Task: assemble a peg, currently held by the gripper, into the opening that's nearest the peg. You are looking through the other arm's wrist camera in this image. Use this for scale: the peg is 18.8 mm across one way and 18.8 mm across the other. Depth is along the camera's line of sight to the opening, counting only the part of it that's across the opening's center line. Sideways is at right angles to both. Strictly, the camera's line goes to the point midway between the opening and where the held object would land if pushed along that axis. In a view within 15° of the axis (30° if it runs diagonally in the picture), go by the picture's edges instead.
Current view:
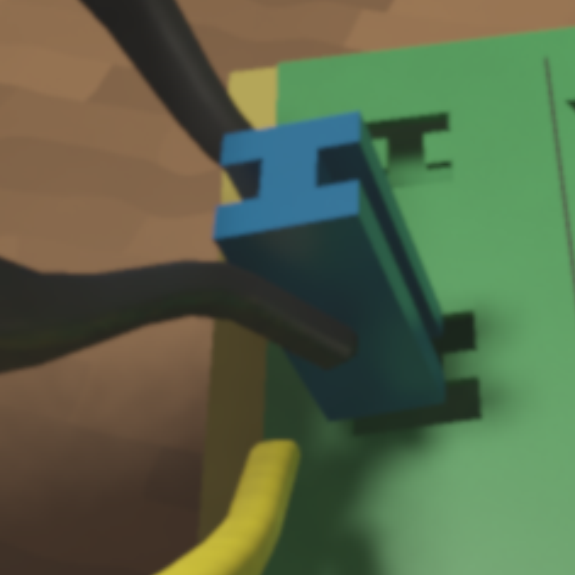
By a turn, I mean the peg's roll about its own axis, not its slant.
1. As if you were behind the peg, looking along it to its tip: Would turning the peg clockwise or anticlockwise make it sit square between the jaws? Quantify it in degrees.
0.0 deg
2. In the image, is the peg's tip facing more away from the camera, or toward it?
Away
